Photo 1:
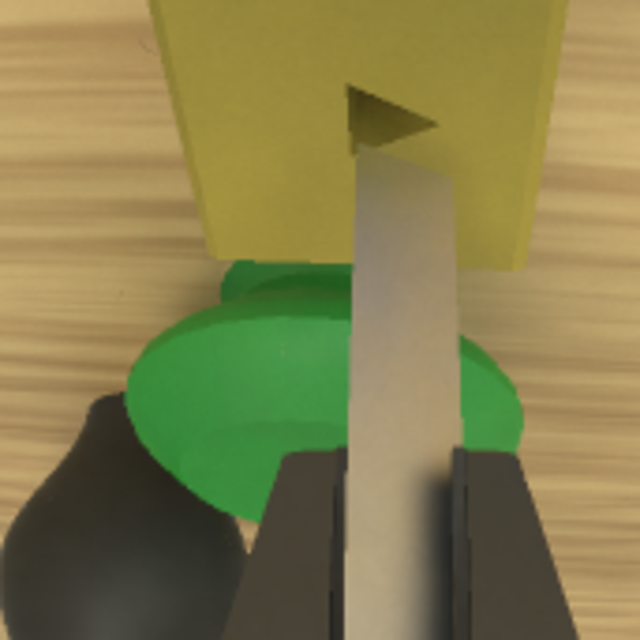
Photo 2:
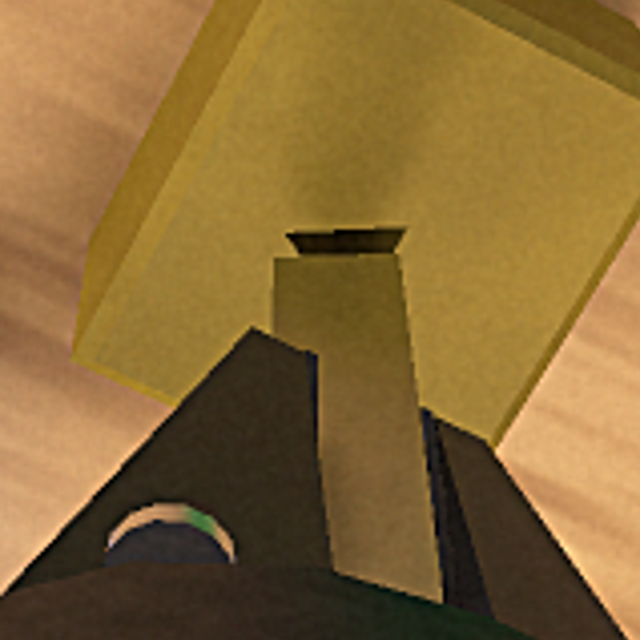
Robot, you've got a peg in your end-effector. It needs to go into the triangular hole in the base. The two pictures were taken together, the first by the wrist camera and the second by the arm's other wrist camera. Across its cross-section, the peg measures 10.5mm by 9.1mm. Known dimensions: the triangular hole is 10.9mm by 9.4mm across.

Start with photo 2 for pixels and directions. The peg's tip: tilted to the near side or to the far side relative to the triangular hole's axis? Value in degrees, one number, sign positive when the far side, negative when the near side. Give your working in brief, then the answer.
Tip at (337, 287)
30 mm back along its center line: (344, 444)
If it were straight, that would be at (363, 452)
The difference has a component of 10.5 px to the near side
At about 12.61 px/mm, that's 10.5 / 12.61 = 0.8 mm
Its tail end leans asin(0.8 / 30) = 2° that way, so its tip points to the far side
So: 2

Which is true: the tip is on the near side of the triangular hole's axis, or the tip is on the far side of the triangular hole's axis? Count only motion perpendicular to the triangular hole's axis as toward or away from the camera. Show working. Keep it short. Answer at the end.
Photo 2: tip at (337, 287), triangular hole at (347, 263)
Photo 1: tip at (390, 176), triangular hole at (379, 122)
Let g be the gap along the axis, d the offset away from photo 2's camera, and s the offset to the right in photo 2
s ≈ -1.2 mm
In photo 2 it looks 1.9 mm out along the axis: 0.38 g + 0.93 d + 0.01 s = 1.9
In photo 1 it looks 5.1 mm out along the axis: 0.73 g - 0.51 d + 0.46 s = 5.1
Solving: g = 7.1 mm, d = -0.9 mm
So: near side

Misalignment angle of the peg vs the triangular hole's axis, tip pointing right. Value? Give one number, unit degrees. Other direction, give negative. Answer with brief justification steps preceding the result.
Tip at (337, 287)
30 mm back along its center line: (344, 444)
If it were straight, that would be at (363, 452)
The difference has a component of 18.1 px left
At about 14.29 px/mm, that's 18.1 / 14.29 = 1.3 mm
Its tail end leans asin(1.3 / 30) = 2° that way, so its tip points right
So: 2

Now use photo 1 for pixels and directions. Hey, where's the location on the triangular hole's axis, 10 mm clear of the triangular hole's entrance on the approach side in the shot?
(372, 198)

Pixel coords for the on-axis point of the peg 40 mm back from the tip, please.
(387, 577)

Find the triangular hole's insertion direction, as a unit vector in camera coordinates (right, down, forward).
[0.05, -0.87, 0.50]

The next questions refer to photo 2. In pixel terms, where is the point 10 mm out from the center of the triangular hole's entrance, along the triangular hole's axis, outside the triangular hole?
(355, 308)

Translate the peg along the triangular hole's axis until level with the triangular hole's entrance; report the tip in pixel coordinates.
(332, 256)

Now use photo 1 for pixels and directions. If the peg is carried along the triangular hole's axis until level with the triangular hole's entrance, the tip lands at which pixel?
(394, 122)
